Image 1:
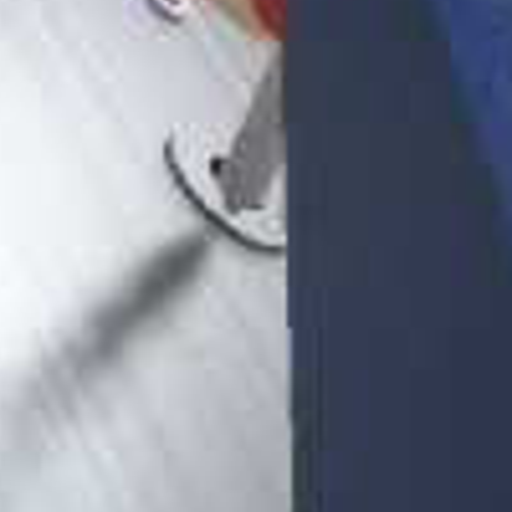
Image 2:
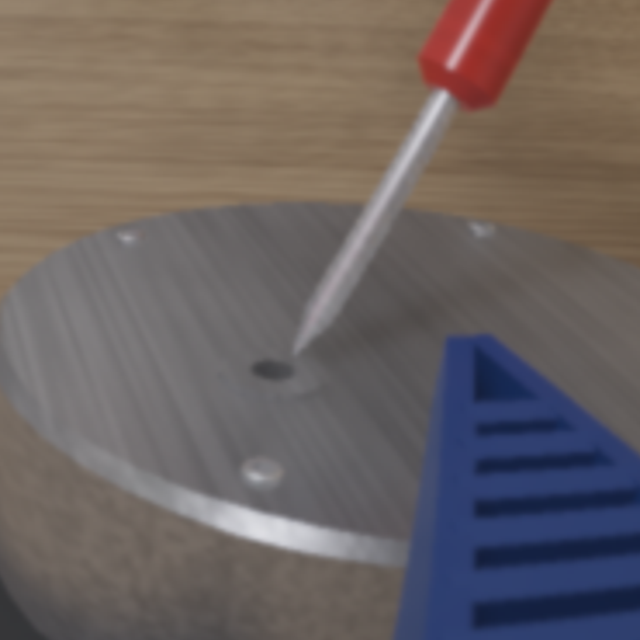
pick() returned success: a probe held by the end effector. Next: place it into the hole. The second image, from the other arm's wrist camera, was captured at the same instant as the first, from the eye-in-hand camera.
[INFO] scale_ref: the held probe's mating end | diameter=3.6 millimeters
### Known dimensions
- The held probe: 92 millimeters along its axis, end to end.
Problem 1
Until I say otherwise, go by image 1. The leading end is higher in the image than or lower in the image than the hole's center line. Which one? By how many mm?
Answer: lower, 1.1 mm
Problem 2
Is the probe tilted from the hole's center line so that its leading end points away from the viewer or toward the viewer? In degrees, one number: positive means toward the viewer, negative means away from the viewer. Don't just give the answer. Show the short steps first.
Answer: If it were straight, the probe would be seen about 59° from end-on
It's seen about 27° from end-on
Its rear end leans 59 - 27 = 32° toward the viewer, so its leading end points away from the viewer
=> -32
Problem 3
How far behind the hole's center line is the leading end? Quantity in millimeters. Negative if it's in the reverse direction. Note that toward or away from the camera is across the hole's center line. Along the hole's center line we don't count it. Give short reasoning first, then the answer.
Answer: Image 1: leading end at [229, 212], hole at [235, 182]
Image 2: leading end at [294, 354], hole at [273, 370]
Let g be the gap along the axis, d the offset away from image 1's camera, and s the offset downward in image 1
s ≈ 1.1 mm
In image 1 it looks -2.2 mm out along the axis: 0.86 g + 0.51 d = -2.2
In image 2 it looks 2.0 mm out along the axis: 0.91 g - 0.32 d + 0.28 s = 2.0
Solving: g = 0.2 mm, d = -4.7 mm
=> -4.7
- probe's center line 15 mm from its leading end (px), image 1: [266, 132]
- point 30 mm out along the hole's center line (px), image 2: [296, 101]
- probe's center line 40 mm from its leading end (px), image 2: [474, 49]
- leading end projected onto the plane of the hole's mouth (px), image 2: [294, 356]
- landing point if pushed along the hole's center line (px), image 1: [227, 214]
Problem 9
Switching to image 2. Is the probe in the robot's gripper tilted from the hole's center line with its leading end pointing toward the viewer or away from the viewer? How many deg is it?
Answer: toward, 21°
